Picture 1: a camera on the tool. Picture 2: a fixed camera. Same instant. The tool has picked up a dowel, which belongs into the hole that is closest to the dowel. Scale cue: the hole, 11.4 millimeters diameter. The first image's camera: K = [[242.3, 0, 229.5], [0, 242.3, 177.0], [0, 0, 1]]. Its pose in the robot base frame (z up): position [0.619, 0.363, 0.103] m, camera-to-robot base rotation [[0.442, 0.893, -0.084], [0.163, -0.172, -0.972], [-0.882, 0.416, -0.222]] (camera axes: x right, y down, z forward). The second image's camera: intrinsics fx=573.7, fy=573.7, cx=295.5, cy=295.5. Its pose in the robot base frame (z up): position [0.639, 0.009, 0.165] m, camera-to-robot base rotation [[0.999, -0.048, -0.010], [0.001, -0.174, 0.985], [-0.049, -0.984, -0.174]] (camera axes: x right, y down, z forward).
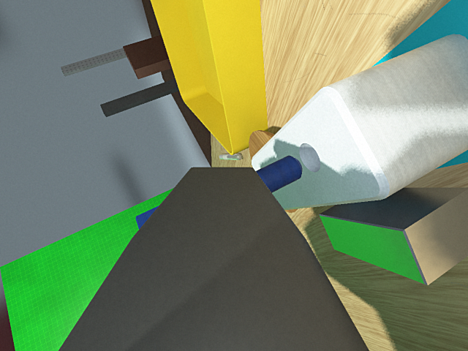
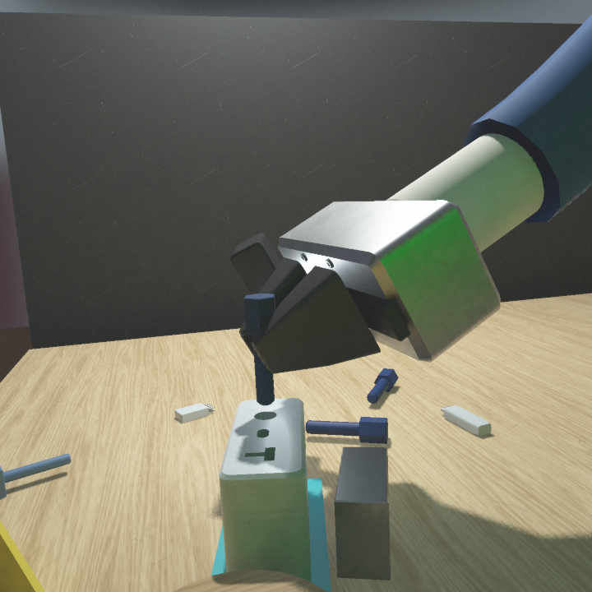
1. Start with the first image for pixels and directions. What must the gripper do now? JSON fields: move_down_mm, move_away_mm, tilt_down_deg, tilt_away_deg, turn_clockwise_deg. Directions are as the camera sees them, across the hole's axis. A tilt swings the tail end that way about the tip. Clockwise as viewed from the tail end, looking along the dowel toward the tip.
{"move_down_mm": -0.5, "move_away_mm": 0.7, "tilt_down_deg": 0, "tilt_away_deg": 0, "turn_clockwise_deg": 0}
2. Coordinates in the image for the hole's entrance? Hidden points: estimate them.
(309,157)
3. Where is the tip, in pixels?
(296,165)
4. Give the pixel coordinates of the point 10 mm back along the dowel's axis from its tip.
(273,177)
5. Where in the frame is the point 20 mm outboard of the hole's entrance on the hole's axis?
(262,180)
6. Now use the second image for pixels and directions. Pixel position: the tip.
(265,403)
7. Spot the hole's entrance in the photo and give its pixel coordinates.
(265,415)
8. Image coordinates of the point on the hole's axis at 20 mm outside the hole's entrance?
(263,377)
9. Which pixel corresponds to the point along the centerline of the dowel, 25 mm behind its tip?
(263,355)
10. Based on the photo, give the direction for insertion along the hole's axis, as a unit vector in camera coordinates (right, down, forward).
[0.05, 0.98, 0.17]
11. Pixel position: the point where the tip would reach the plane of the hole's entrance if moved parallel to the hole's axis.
(266,415)
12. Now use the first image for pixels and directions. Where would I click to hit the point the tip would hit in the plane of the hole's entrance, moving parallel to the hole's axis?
(310,158)
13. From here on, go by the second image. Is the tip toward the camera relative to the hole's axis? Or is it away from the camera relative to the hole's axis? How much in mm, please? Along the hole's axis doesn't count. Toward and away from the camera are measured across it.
1 mm away
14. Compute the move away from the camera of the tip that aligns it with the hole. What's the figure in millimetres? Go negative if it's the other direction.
-1
